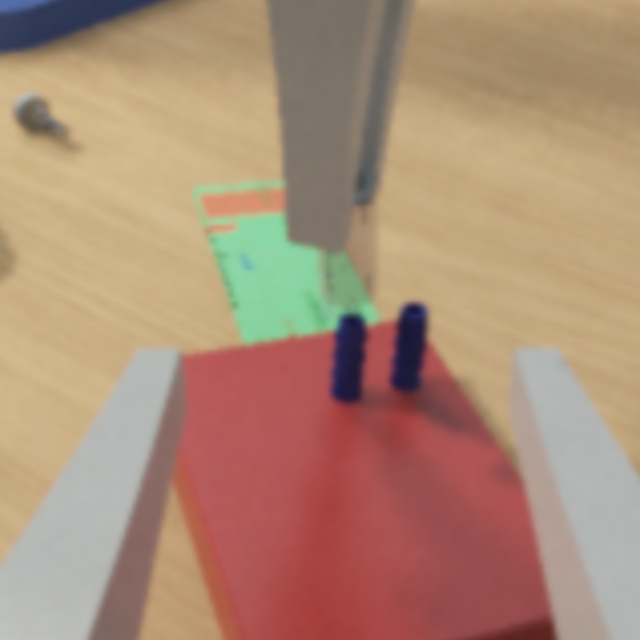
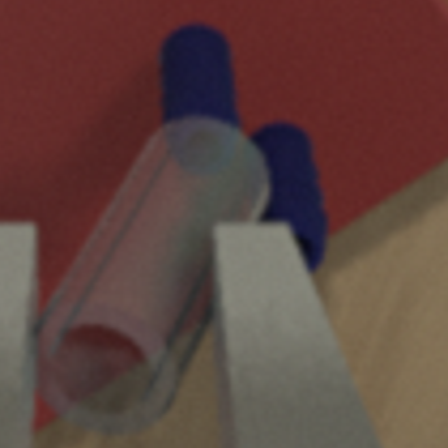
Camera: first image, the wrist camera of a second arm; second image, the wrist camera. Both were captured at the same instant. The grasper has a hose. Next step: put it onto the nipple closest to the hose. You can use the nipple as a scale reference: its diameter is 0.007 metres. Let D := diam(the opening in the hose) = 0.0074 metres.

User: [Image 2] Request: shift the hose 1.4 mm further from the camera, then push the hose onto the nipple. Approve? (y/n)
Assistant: No. Swing the hose's back end 17° to the right, pivoting on its leading end. Then make that move, and guide it straight on.
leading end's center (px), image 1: x=348, y=287
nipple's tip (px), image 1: x=352, y=320
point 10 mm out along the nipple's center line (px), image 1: x=355, y=278
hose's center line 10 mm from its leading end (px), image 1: x=347, y=253
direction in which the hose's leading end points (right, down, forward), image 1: [0.03, 0.61, 0.79]
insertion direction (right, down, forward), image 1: [-0.06, 0.80, 0.59]
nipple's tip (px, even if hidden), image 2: x=203, y=148
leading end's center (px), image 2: x=205, y=175
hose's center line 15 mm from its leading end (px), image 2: x=156, y=265
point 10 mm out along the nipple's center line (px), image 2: x=207, y=204
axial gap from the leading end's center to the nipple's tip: 7.5 mm
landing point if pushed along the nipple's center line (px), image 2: x=202, y=134
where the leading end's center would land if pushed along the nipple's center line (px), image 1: x=345, y=318
